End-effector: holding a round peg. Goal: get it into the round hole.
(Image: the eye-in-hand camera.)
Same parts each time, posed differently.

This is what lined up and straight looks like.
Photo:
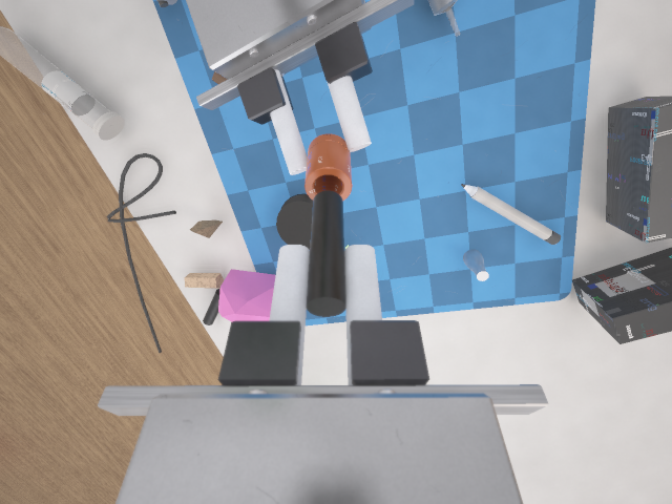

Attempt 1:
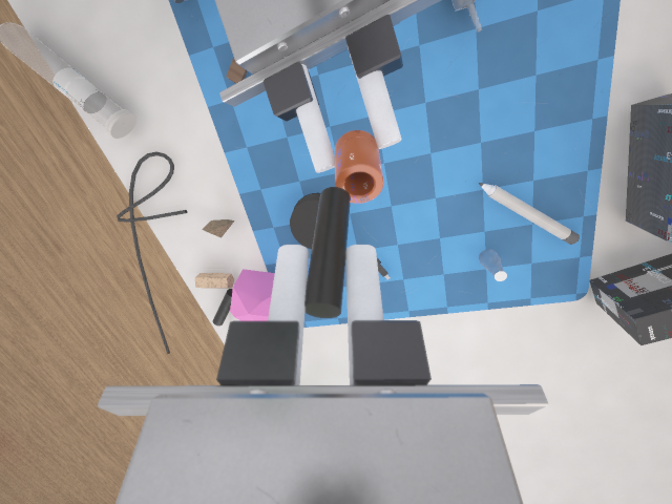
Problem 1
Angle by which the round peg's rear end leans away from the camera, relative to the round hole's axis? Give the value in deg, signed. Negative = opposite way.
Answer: 5.6
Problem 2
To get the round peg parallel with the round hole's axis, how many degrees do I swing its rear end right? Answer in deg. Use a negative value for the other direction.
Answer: 5.4
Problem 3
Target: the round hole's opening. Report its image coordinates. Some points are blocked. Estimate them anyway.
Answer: (359, 185)
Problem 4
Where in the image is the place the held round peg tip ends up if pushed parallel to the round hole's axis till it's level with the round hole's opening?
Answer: (335, 186)

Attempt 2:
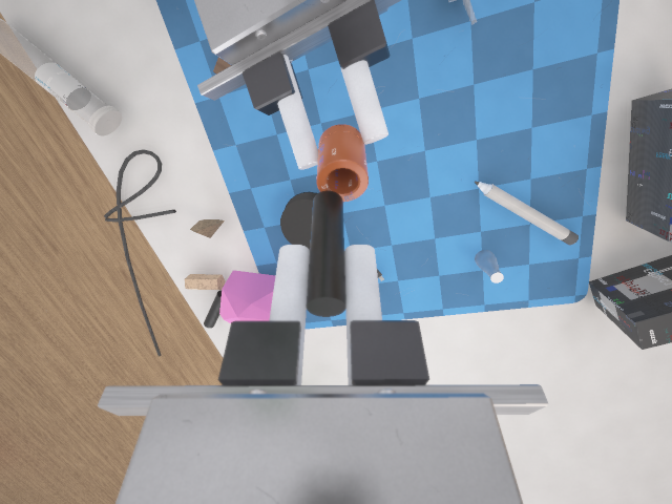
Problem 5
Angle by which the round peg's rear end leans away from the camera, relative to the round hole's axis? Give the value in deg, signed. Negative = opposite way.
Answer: 0.0
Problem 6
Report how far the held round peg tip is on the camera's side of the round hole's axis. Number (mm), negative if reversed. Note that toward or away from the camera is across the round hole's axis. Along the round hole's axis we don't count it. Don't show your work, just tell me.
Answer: -10
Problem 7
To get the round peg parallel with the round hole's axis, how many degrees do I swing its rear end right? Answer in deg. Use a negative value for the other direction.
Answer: 0.0
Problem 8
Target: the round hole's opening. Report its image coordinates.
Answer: (342, 182)
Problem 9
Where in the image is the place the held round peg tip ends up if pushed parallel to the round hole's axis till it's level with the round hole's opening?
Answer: (328, 199)

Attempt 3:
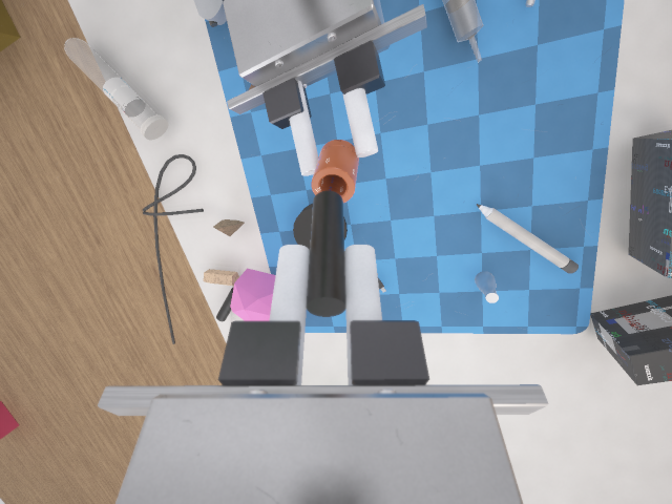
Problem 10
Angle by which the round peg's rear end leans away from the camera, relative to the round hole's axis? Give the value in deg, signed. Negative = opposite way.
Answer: 2.2
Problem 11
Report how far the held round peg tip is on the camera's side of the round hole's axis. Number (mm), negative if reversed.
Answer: 6
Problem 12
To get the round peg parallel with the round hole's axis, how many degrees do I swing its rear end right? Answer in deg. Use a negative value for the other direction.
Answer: -7.7
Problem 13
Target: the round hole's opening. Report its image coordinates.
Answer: (333, 187)
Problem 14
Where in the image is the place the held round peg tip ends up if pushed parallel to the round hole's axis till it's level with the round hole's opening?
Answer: (333, 178)

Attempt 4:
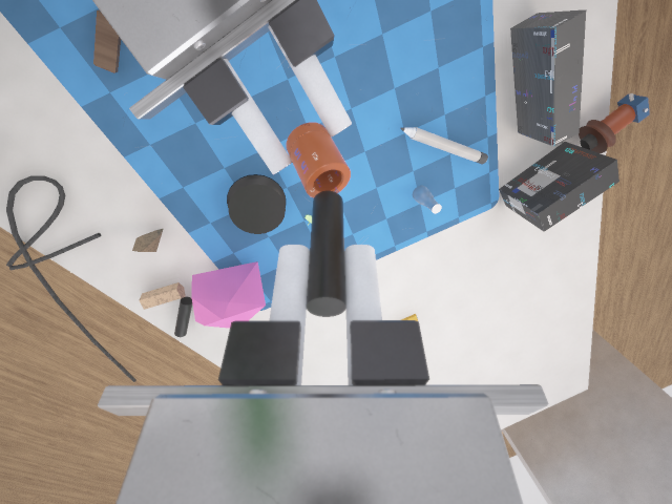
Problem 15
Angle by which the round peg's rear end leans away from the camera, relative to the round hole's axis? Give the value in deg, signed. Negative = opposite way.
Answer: -17.0
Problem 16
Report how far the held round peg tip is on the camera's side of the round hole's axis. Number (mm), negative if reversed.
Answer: -1
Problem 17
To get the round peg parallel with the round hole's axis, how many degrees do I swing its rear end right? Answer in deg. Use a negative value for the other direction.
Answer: 17.8
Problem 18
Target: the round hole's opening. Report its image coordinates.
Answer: (328, 182)
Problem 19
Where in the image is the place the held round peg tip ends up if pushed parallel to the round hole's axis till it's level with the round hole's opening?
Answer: (321, 188)

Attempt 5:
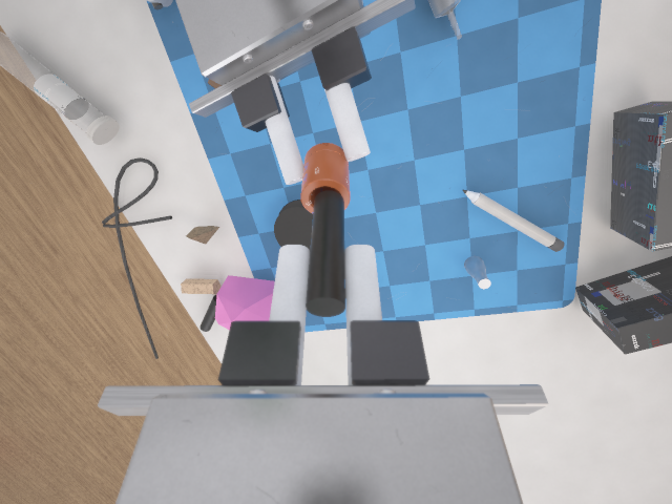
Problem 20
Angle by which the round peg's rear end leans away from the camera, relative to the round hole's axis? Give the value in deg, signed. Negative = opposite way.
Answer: 0.2
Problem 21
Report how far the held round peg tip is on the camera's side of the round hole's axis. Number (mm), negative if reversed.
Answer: 0
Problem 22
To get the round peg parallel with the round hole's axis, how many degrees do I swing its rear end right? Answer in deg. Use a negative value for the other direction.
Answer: 0.8
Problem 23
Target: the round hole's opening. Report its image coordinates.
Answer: (325, 199)
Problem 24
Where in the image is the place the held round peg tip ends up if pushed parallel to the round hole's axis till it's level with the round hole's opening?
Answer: (329, 200)

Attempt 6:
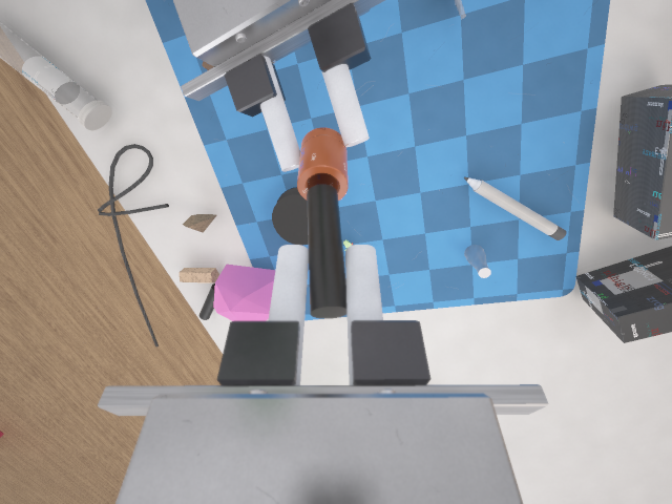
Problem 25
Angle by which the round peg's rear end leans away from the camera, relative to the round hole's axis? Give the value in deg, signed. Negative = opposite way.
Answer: 7.6
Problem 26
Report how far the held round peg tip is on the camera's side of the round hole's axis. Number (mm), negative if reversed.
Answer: -2
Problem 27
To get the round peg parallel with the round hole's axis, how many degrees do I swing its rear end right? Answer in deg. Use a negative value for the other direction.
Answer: -4.3
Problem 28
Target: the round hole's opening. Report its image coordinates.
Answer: (322, 186)
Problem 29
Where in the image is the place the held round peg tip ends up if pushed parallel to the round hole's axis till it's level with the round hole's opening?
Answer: (322, 190)

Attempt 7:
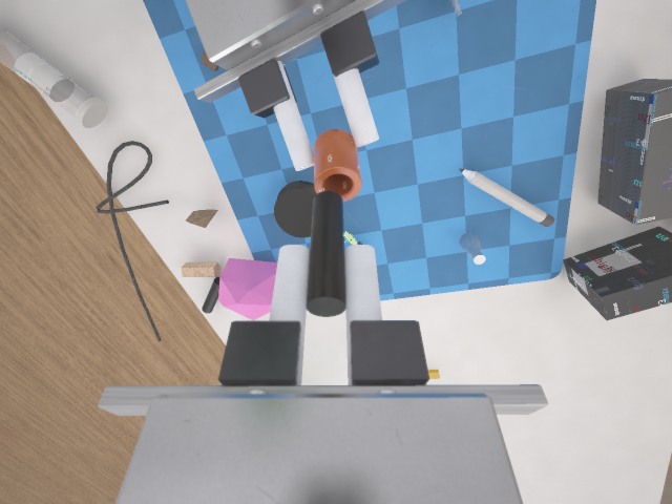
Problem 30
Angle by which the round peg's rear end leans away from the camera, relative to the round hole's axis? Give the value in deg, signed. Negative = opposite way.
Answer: -4.5
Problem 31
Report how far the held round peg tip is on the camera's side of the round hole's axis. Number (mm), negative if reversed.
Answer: 0
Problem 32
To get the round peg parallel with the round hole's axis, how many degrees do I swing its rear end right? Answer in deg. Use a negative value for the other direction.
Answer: 2.4
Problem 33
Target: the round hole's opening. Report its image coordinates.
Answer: (338, 186)
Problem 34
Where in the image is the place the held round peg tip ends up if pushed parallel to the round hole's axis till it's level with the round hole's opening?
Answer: (327, 187)
